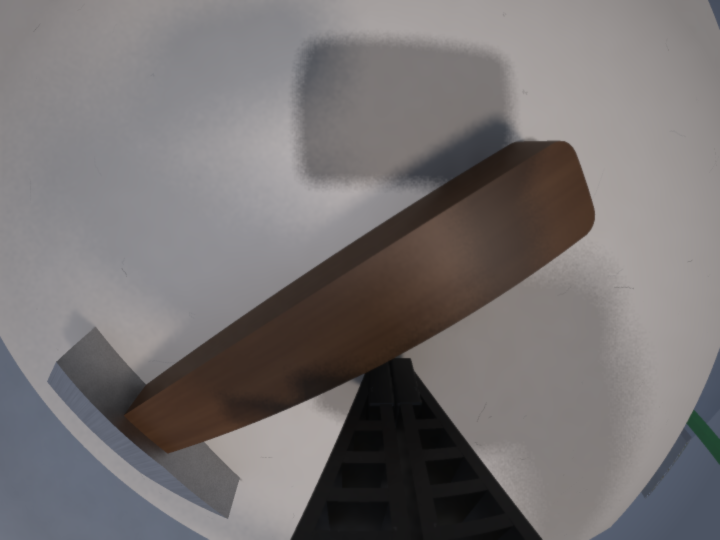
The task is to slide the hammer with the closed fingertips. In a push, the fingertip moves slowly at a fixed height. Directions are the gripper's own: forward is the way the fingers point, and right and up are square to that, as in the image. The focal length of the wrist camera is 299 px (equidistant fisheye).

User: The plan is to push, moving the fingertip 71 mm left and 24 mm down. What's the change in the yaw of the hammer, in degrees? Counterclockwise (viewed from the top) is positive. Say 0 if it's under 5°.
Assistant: 19
